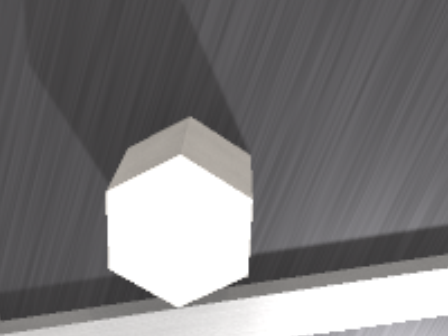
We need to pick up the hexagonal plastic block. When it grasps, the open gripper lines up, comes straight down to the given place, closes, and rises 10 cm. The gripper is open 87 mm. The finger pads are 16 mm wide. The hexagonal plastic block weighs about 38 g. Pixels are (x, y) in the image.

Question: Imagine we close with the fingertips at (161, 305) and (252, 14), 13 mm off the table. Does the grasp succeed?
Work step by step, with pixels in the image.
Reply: Way in: clear.
The fingers overlap it by 25 mm from their tips.
Width at the pads: 38 mm
Once gripped, the pads press on it about 5° from head-on.
Weight: about 38 g
Center of mass: (184, 208), 3 mm horizontally from the middle of where it's gripped
The pads can hold that.
Answer: Yes
